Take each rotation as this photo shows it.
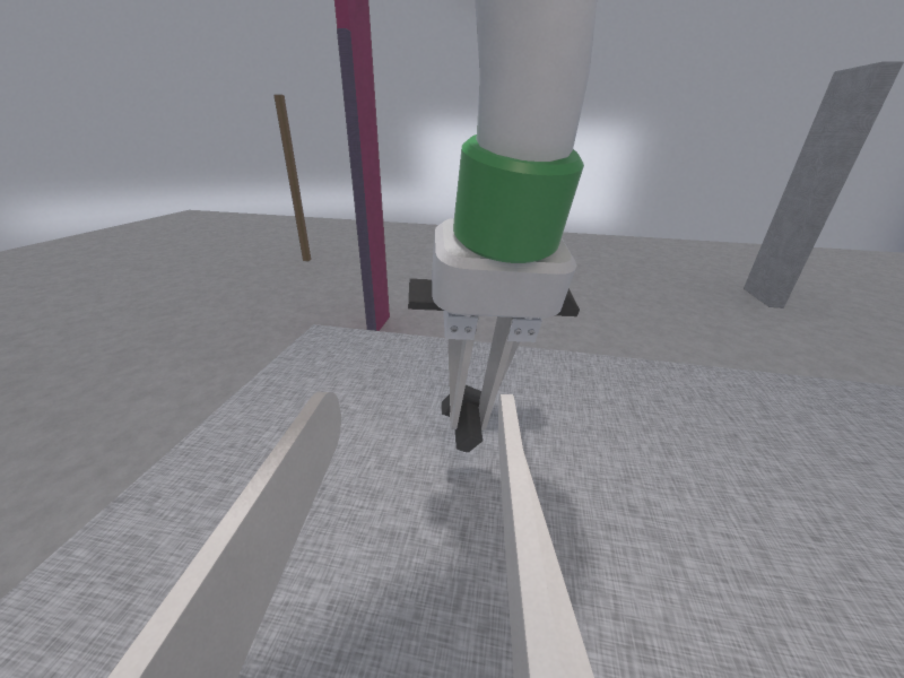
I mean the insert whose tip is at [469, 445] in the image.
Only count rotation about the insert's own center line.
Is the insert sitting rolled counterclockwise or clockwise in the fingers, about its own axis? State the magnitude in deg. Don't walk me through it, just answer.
clockwise, 27 degrees
